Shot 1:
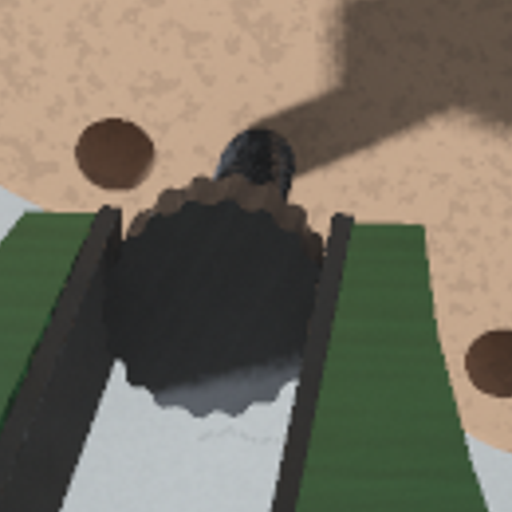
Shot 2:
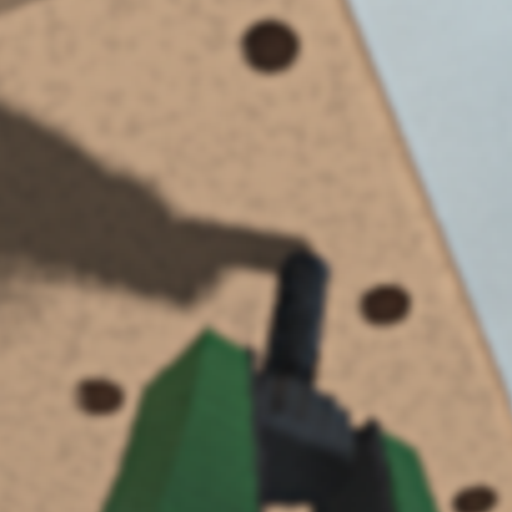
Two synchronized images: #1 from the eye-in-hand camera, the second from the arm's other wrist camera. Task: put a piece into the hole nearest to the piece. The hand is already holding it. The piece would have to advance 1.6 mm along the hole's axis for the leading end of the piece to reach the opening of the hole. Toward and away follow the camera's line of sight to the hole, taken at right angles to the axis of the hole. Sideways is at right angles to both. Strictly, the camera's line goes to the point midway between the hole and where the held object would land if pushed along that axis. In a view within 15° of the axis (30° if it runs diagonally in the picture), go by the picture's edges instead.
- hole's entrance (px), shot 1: [115, 155]
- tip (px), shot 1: [258, 162]
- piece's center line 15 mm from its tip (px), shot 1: [237, 229]
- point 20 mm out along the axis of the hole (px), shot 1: [53, 294]
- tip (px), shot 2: [305, 267]
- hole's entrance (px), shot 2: [384, 305]
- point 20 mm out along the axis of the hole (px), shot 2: [406, 415]
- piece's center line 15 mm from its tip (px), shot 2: [290, 360]
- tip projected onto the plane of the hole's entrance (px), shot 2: [304, 260]
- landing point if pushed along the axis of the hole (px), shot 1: [261, 153]
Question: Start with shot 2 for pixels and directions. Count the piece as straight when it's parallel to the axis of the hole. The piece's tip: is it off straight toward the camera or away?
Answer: Toward, by 5°.
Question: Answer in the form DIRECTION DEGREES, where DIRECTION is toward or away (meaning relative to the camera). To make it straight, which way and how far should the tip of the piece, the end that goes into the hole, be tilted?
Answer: away 5
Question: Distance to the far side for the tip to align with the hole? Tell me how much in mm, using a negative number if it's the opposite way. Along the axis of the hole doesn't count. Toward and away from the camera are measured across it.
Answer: 8
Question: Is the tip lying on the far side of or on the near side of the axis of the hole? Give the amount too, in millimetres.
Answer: 8 mm to the near side
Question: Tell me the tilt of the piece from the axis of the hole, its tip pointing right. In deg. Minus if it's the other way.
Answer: 10
